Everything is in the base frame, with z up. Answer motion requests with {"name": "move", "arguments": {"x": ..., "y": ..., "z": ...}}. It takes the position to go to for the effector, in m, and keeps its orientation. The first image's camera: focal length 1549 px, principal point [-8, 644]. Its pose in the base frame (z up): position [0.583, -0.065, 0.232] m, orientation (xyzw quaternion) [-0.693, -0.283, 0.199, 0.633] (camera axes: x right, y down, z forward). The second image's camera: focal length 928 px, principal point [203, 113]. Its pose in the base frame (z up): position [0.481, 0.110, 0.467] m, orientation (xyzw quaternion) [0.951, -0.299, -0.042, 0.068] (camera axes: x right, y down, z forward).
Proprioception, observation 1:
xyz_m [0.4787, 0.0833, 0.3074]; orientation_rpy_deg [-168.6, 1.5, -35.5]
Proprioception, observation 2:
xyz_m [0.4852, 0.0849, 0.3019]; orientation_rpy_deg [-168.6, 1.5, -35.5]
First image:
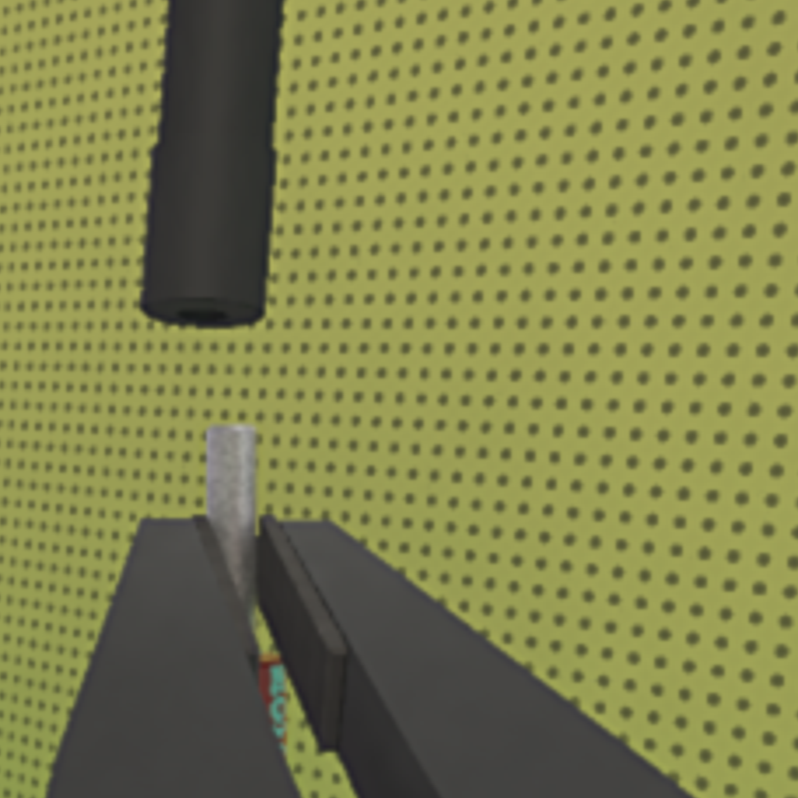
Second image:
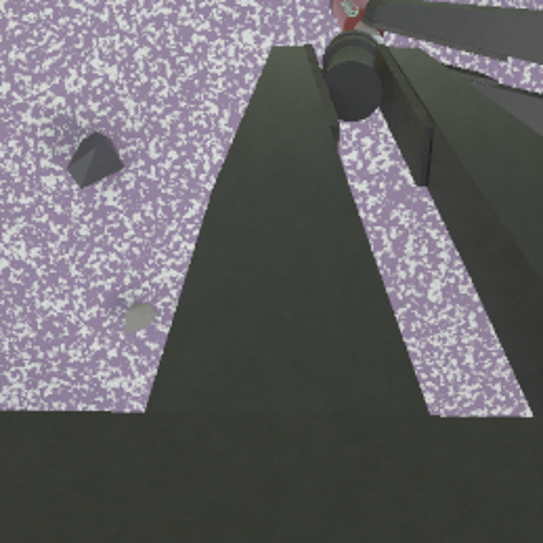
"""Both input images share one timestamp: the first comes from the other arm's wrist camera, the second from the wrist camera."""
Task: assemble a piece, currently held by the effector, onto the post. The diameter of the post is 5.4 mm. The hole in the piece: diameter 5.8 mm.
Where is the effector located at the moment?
[0.4852, 0.0849, 0.3019]

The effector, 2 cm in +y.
{"name": "move", "arguments": {"x": 0.4852, "y": 0.1049, "z": 0.3019}}
